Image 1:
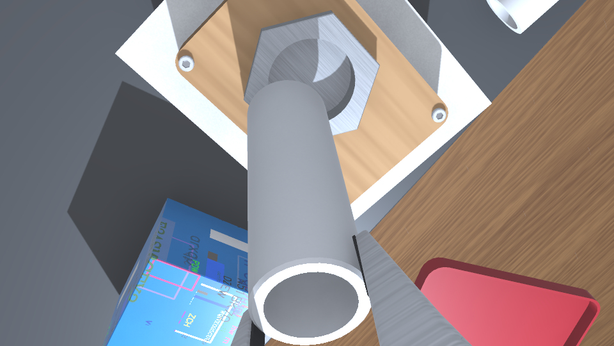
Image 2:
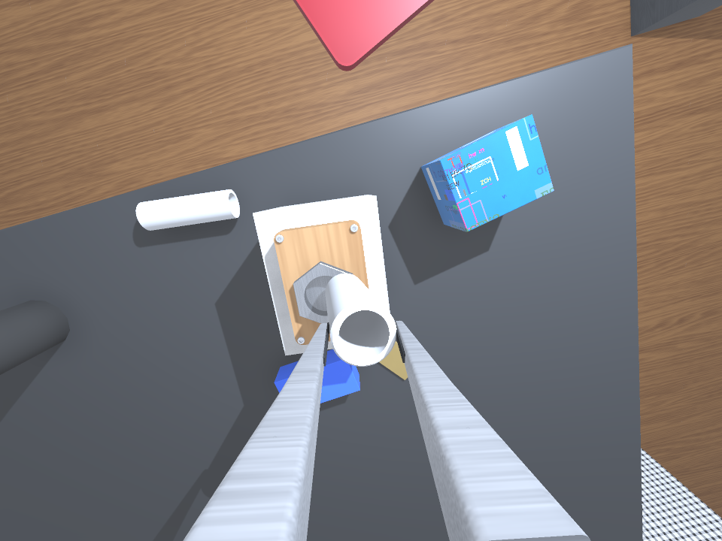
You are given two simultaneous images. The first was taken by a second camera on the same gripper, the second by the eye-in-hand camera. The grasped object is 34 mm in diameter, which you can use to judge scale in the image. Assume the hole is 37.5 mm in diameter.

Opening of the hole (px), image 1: (311, 82)
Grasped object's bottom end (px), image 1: (286, 116)
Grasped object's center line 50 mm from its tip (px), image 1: (295, 184)
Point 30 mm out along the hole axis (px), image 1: (320, 104)
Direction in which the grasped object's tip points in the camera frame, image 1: [-0.09, -0.57, 0.82]
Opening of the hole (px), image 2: (325, 296)
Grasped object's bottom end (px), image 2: (345, 292)
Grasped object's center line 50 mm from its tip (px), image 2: (351, 307)
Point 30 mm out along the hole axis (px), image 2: (322, 309)
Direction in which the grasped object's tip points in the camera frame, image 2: [-0.14, -0.13, 0.98]
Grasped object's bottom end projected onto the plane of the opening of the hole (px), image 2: (345, 291)
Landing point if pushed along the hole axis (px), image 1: (286, 113)
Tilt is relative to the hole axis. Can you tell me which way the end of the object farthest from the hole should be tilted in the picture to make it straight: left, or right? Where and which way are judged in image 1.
Right
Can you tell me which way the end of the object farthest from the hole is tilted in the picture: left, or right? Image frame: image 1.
Left
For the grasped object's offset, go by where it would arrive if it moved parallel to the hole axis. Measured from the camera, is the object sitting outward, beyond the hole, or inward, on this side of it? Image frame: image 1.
Outward
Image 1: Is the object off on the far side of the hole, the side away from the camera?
Yes
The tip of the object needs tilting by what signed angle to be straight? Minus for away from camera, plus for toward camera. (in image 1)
-9°
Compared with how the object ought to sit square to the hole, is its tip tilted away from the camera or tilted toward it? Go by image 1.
Toward it
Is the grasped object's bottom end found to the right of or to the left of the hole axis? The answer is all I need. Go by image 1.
Left
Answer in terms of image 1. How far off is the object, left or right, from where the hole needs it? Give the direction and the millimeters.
14.3 mm left
